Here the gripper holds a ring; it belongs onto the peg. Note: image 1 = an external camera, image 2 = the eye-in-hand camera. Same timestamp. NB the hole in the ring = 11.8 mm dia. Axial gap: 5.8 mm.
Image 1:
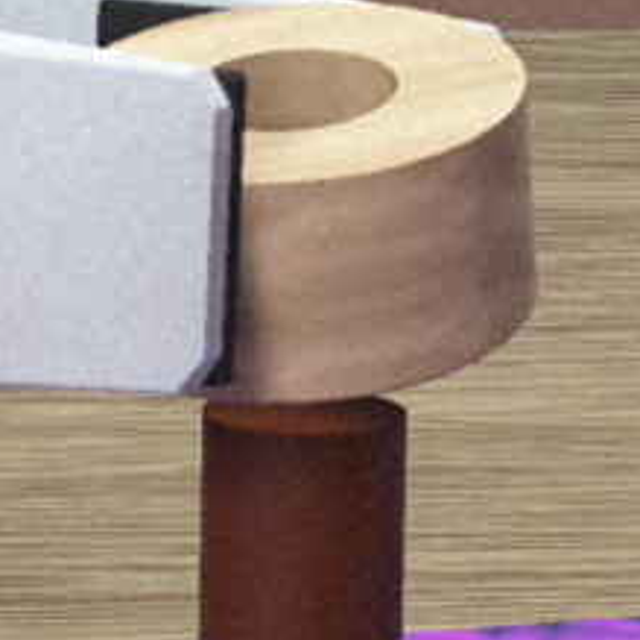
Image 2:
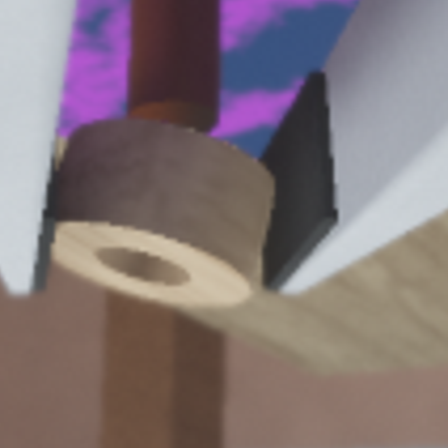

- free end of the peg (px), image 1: (304, 410)
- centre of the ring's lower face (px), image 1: (305, 306)
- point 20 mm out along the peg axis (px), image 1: (312, 52)
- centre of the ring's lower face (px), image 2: (170, 166)
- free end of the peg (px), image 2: (172, 121)
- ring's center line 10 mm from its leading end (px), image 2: (148, 243)
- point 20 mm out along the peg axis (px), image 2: (168, 280)
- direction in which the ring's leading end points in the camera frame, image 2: [0.29, -0.93, 0.21]
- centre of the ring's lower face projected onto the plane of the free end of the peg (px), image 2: (171, 120)
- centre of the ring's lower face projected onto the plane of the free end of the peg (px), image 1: (302, 410)
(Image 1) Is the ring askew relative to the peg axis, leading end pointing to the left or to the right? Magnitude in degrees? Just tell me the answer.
right, 5 deg
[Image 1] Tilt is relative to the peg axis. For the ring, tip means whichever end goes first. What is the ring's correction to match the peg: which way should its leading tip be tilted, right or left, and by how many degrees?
Left, 5 degrees
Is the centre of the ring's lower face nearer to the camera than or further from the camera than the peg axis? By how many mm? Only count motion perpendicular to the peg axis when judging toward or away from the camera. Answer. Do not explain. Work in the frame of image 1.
nearer, 0.1 mm
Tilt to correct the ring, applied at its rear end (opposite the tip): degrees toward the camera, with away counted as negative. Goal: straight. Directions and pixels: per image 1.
-12°
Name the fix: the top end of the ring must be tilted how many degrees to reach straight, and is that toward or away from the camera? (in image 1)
12 degrees away from the camera
